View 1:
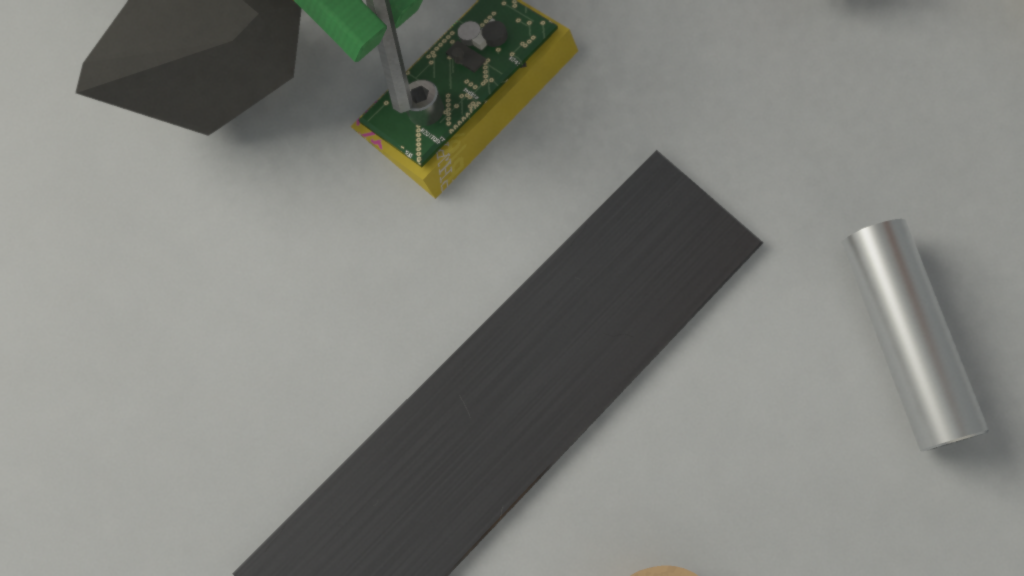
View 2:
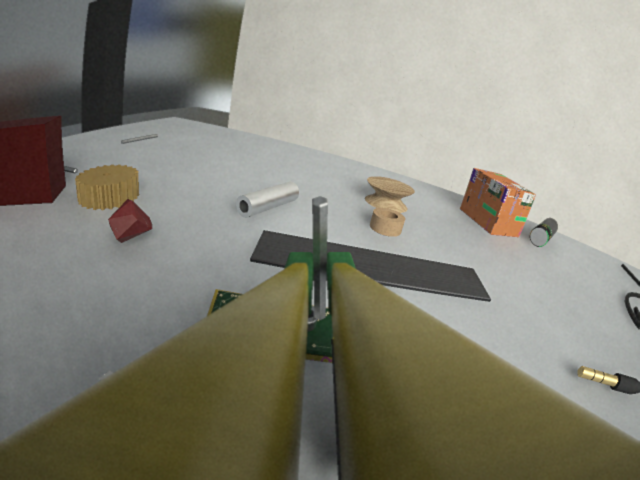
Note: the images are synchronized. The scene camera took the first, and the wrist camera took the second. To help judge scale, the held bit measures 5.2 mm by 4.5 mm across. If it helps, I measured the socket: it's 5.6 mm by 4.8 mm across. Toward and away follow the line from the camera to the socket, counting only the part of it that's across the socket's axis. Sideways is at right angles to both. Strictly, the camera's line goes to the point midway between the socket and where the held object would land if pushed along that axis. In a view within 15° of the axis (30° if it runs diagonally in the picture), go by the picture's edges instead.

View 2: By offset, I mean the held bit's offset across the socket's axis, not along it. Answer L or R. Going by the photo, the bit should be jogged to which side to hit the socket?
L
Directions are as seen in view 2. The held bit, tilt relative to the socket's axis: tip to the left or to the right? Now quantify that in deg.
Right, 9 degrees
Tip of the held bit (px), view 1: (403, 106)
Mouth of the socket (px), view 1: (418, 94)
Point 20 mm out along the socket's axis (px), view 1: (396, 44)
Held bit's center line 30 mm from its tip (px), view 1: (381, 16)
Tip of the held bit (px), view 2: (320, 315)
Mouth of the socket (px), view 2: (307, 313)
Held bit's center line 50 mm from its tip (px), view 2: (320, 221)
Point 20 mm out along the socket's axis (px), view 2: (314, 282)
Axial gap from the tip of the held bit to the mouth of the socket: 0.5 mm
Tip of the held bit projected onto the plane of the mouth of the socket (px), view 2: (319, 315)
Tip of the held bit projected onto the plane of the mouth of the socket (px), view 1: (403, 107)
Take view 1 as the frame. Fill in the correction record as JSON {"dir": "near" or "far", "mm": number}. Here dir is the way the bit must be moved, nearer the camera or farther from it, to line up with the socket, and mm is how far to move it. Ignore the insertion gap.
{"dir": "far", "mm": 1.7}
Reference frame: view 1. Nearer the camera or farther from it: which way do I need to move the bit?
Farther from it.
